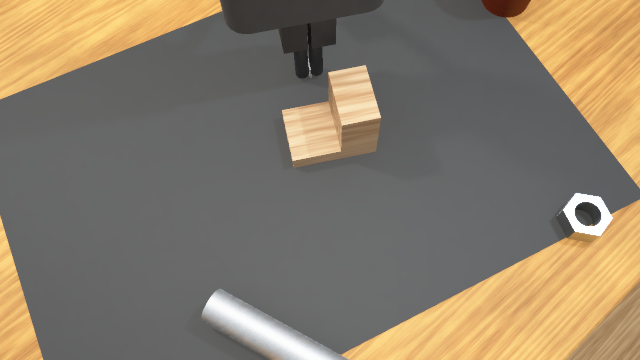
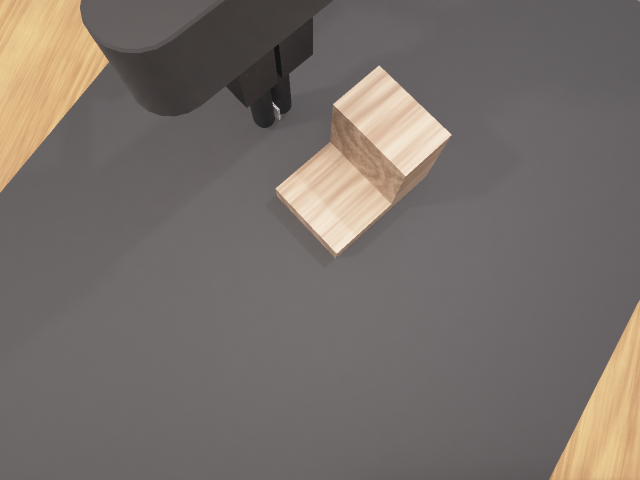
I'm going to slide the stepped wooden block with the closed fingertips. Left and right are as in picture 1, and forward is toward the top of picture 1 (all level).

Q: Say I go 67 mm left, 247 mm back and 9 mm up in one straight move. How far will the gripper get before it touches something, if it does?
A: About 45 mm
